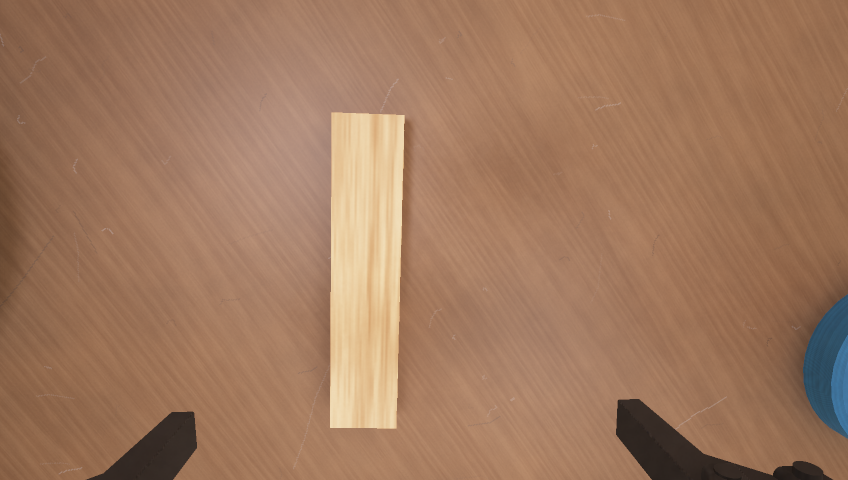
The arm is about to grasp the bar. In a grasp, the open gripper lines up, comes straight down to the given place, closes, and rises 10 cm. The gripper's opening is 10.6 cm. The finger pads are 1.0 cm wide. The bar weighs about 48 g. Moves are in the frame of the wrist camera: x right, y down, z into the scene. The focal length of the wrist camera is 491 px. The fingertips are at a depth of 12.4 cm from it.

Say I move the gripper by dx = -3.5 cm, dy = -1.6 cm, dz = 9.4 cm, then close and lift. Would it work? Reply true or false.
false

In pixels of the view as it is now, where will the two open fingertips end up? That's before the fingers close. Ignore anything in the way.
(214, 310) and (455, 305)

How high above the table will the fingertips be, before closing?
2.3 cm

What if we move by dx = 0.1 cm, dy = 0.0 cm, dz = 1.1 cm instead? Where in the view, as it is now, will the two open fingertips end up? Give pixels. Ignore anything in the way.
(218, 413) and (604, 402)

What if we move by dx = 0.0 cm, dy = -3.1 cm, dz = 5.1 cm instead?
(263, 284) and (560, 279)

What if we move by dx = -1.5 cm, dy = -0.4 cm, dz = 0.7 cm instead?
(149, 403) and (551, 392)
